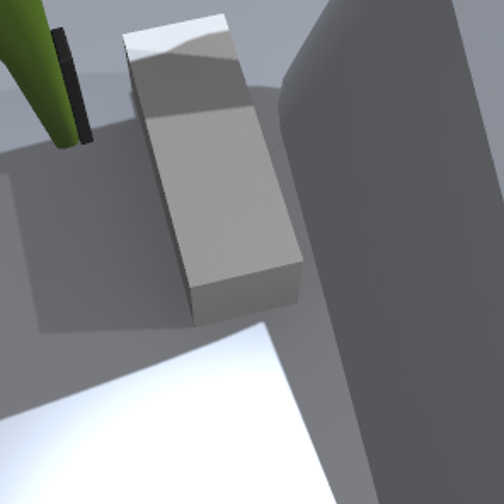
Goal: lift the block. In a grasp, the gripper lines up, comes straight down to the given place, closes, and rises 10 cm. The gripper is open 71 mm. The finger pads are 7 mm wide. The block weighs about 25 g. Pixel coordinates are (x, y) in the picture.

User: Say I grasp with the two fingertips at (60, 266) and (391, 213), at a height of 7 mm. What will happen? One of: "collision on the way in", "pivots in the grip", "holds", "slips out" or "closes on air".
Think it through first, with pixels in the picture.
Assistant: Way in: clear.
The fingers overlap it by 12 mm from their tips.
Width at the pads: 22 mm
Once gripped, the pads press on it head-on.
Weight: about 25 g
Center of mass: (209, 167), 17 mm horizontally from the middle of where it's gripped
The pads can hold that.
Answer: holds
